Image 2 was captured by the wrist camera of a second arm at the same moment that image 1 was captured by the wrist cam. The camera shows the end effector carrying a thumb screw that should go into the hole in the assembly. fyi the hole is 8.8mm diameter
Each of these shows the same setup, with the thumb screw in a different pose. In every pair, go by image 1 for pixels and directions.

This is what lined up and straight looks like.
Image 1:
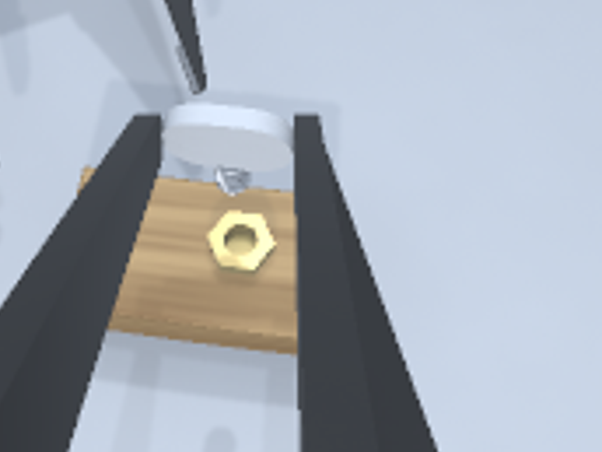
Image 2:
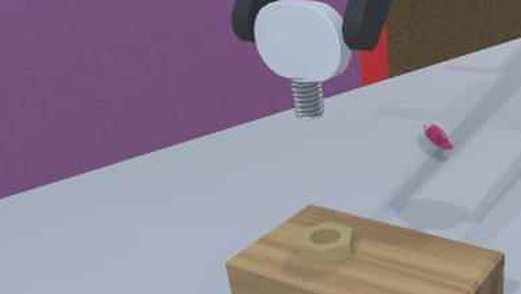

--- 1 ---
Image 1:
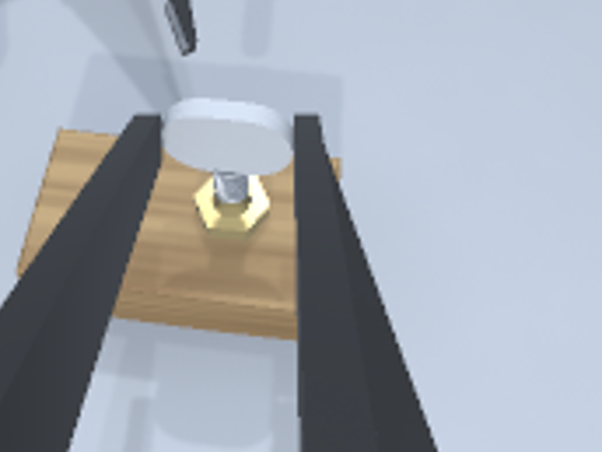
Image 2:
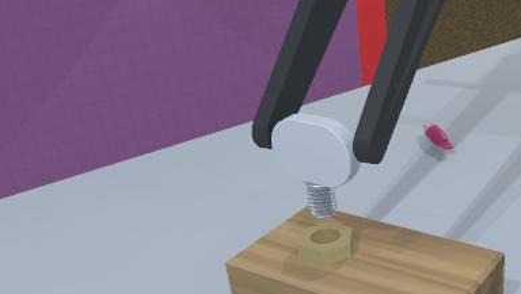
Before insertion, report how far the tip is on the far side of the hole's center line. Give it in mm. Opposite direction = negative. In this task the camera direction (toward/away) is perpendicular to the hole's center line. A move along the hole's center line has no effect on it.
-1
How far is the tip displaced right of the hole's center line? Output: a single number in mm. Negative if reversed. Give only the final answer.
0

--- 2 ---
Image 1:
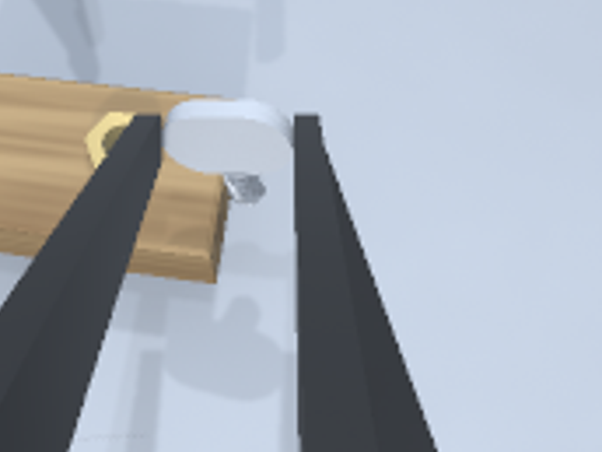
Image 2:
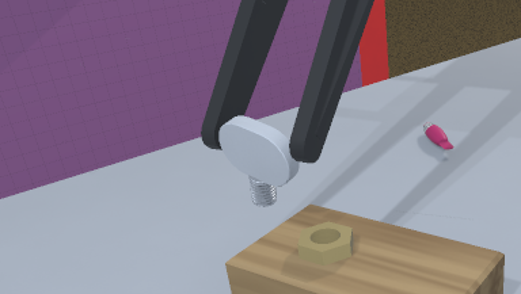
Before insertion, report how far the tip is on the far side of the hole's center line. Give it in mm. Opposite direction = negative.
-19
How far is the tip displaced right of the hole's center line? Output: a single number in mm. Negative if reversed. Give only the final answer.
25

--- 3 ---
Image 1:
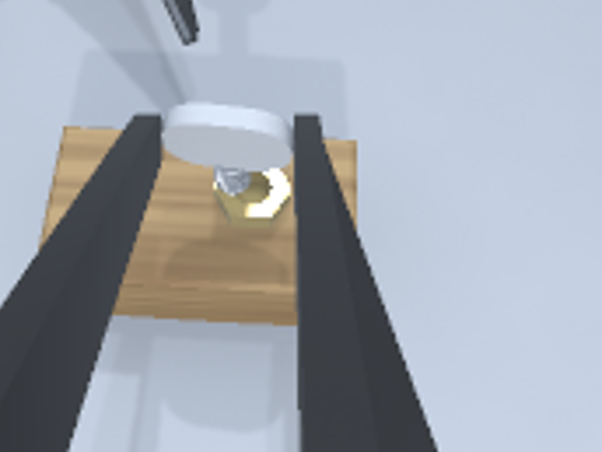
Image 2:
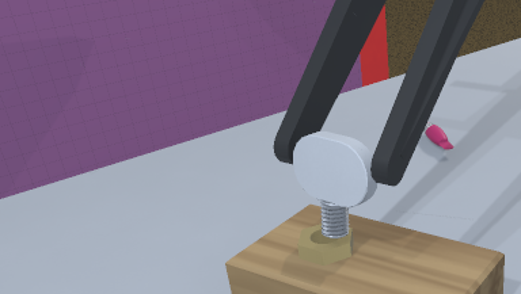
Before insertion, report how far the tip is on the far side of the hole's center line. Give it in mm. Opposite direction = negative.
1
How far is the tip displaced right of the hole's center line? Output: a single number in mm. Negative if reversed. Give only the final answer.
-4

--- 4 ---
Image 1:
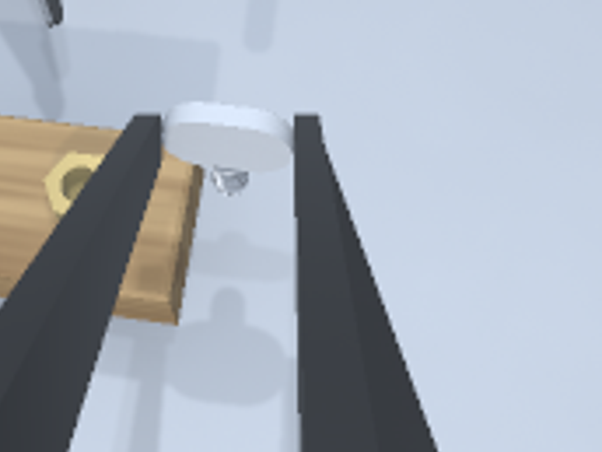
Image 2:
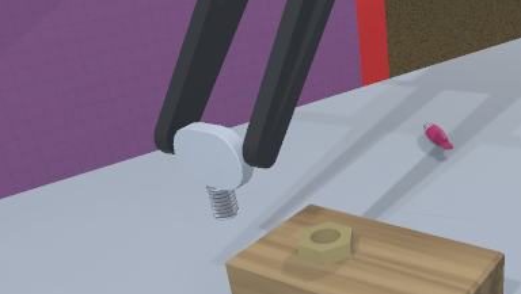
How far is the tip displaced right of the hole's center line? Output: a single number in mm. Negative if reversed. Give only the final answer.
32
